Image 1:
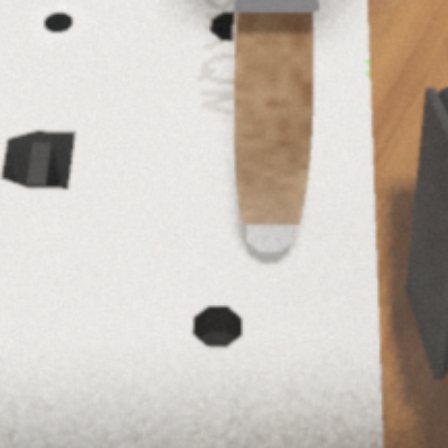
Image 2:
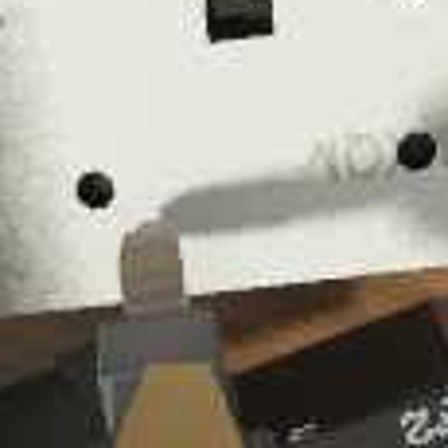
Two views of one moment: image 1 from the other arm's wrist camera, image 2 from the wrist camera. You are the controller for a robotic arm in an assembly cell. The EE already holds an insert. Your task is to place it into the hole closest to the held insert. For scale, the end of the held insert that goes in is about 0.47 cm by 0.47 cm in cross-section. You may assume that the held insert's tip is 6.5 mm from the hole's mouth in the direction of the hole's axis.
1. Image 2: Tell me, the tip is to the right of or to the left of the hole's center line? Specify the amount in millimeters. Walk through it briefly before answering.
Tip at [150, 236], hole at [95, 190]
Gap along the axis ≈ 6.5 mm
Pushed straight in, it lands at [152, 220]
Its miss has a component of 60.8 px right
Scale that way ≈ 7.22 px/mm
Offset = 60.8 / 7.22 = 8.4 mm
Answer: right, 8.4 mm
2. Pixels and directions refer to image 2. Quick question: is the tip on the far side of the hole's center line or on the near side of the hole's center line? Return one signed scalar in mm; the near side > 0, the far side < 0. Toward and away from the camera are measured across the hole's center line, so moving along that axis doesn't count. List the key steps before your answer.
Image 2: tip at [150, 236], hole at [95, 190]
Image 1: tip at [269, 235], hole at [217, 326]
Let g be the gap along the axis, d the offset away from image 2's camera, and s the offset to the right in image 2
s ≈ 8.4 mm
In image 2 it looks 4.2 mm out along the axis: 0.31 g + 0.95 d - 0.07 s = 4.2
In image 1 it looks 9.4 mm out along the axis: 0.54 g - 0.28 d + 0.79 s = 9.4
Solving: g = 6.6 mm, d = 2.9 mm
Answer: -2.9
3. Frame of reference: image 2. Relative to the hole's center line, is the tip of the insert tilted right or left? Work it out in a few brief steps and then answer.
Tip at [150, 236]
30 mm back along its center line: [157, 321]
If it were straight, that would be at [143, 326]
The difference has a component of 13.6 px right
At about 8.77 px/mm, that's 13.6 / 8.77 = 1.6 mm
Its back end leans asin(1.6 / 30) = 3° that way, so its tip points left
Answer: left
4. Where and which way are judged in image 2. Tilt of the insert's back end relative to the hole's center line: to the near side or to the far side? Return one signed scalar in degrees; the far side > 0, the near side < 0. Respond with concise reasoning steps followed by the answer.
Tip at [150, 236]
30 mm back along its center line: [157, 321]
If it were straight, that would be at [143, 326]
The difference has a component of 7.0 px to the near side
At about 8.15 px/mm, that's 7.0 / 8.15 = 0.9 mm
Its back end leans asin(0.9 / 30) = 2° that way, so its tip points to the far side
Answer: -2
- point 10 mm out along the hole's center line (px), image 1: [217, 271]
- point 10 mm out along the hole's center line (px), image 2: [89, 214]
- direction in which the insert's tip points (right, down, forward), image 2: [-0.05, -0.47, 0.88]
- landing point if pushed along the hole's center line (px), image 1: [268, 271]
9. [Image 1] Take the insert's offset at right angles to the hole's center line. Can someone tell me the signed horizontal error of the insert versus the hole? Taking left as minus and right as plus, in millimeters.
+5.3 mm
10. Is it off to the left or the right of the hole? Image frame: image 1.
right
